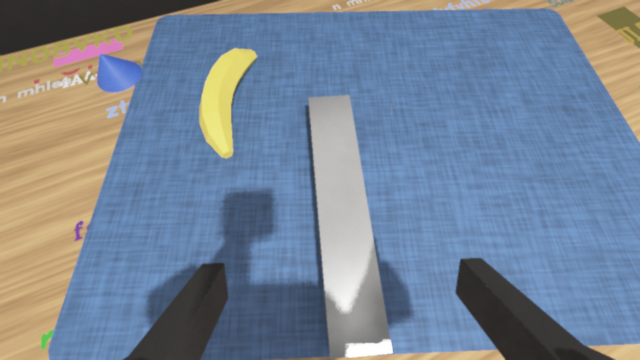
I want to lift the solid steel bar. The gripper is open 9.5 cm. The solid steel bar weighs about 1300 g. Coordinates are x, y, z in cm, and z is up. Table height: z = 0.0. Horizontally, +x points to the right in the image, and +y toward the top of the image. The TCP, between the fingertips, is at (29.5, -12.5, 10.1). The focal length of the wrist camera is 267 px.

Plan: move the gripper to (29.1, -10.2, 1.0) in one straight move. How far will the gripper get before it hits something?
All the way

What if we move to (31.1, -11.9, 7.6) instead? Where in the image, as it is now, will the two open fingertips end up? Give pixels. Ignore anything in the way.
(275, 272) and (463, 269)

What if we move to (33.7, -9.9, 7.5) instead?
(325, 233) and (500, 230)

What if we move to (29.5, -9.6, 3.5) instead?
(263, 242) and (403, 240)

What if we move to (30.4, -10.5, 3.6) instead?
(274, 255) and (417, 252)

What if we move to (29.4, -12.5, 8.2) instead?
(236, 284) and (436, 279)

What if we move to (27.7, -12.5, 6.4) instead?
(213, 286) and (391, 282)
